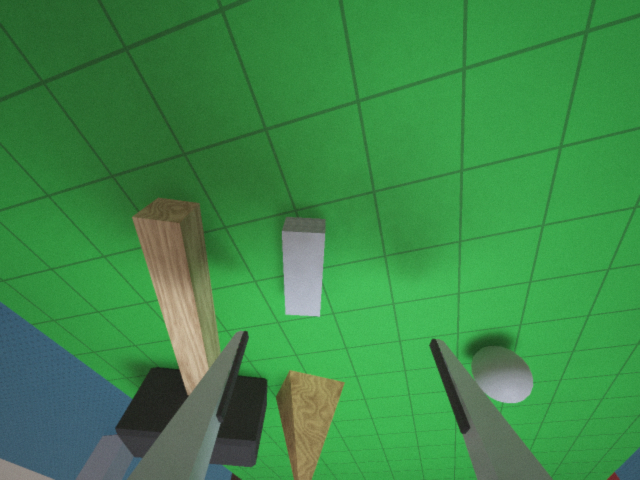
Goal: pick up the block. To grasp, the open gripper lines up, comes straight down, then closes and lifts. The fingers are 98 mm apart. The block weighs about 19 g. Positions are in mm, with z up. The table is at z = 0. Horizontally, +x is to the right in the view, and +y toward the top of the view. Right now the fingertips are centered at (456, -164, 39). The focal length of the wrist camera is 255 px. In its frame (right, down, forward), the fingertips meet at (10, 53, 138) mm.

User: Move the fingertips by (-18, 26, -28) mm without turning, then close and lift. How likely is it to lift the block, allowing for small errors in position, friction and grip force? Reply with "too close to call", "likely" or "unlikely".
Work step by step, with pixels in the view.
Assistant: Open fingertips: (223, 263) and (393, 270)
Their height above the table: 11 mm
Way in: clear.
The fingers overlap it by 4 mm from their tips.
Width at the pads: 22 mm
Once gripped, the pads press on it head-on.
Weight: about 19 g
Center of mass: (304, 270), 5 mm horizontally from the middle of where it's gripped
The pads can hold that.
Answer: likely

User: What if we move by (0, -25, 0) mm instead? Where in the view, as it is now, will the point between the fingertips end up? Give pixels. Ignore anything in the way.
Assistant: (337, 363)

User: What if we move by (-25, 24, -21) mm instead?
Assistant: (294, 277)

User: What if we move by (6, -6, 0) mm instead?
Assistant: (348, 344)

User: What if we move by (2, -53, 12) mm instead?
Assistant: (339, 409)

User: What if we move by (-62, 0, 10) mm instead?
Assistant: (219, 351)

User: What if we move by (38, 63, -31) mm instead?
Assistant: (417, 208)
